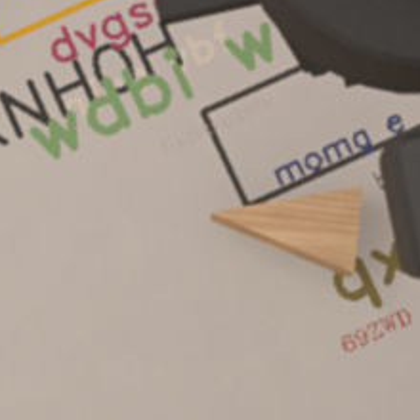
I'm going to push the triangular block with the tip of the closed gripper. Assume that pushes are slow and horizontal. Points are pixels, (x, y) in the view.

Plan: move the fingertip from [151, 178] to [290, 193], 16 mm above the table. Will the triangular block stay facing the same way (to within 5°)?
Yes.
